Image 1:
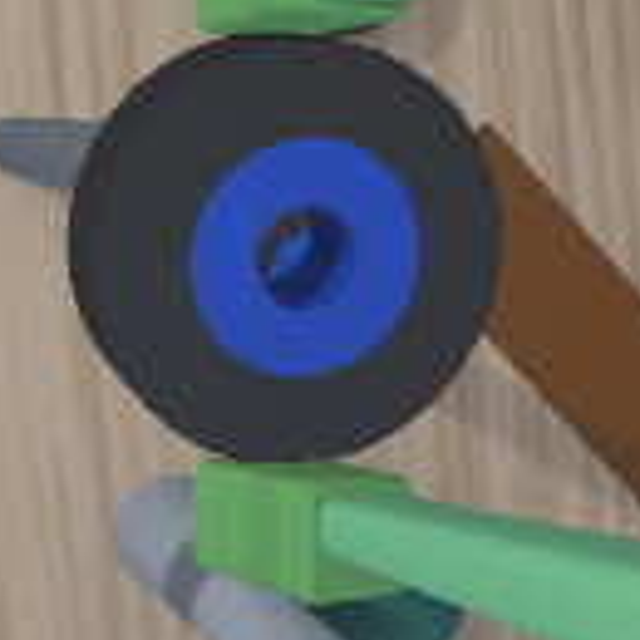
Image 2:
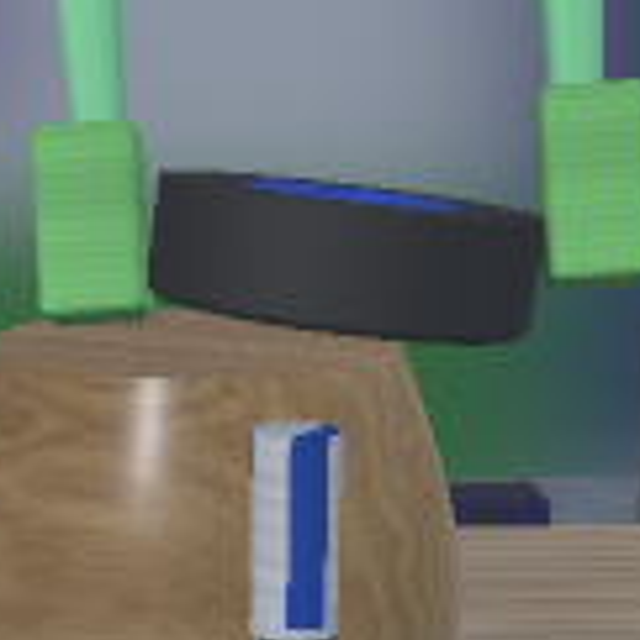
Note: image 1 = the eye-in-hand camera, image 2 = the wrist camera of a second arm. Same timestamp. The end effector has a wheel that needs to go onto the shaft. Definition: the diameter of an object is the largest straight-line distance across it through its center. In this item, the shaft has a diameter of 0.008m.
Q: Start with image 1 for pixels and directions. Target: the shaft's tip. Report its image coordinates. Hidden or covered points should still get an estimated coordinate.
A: (240, 187)

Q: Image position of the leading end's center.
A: (263, 233)

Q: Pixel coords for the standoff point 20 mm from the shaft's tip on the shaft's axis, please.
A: (309, 200)

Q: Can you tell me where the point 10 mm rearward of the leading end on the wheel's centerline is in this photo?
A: (304, 256)

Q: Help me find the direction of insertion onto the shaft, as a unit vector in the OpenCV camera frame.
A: [-0.25, -0.09, 0.97]

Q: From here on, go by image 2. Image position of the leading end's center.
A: (336, 313)

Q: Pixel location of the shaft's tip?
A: (296, 430)

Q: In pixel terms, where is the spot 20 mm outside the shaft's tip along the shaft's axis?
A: (301, 209)

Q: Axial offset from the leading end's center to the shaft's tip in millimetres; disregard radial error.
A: 11 mm

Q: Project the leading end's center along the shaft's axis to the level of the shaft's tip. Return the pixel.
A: (333, 433)

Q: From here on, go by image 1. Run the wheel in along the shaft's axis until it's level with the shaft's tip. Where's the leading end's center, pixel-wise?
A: (229, 223)

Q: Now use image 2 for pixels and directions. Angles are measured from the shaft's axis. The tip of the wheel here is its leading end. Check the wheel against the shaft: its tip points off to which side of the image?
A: Left

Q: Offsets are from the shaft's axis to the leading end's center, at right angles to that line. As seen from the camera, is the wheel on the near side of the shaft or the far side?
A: near

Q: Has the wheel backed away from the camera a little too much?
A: No

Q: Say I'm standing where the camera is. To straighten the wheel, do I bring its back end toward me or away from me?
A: Toward

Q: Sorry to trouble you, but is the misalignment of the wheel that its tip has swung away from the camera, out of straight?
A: No
